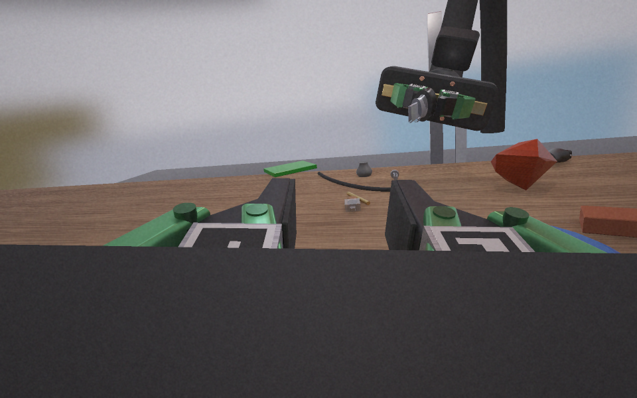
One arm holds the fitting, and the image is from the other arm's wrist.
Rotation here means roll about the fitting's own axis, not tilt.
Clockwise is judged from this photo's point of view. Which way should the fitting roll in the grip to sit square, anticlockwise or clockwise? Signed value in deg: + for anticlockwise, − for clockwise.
-16
